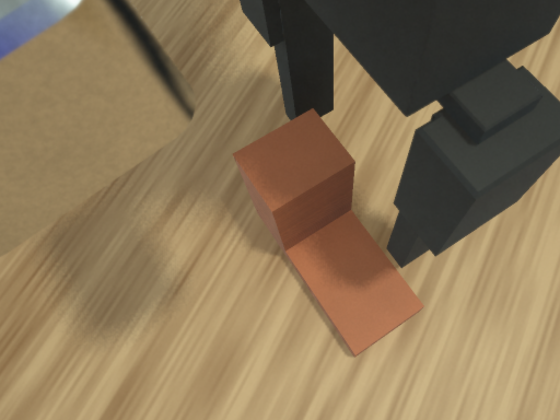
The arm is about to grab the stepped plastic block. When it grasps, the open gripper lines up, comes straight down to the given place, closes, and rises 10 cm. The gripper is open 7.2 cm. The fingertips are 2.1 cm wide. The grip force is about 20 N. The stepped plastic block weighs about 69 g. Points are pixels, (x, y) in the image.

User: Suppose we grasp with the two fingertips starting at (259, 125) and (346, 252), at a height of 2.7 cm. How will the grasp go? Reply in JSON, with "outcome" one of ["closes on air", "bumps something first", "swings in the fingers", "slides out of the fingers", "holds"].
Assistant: {"outcome": "holds"}
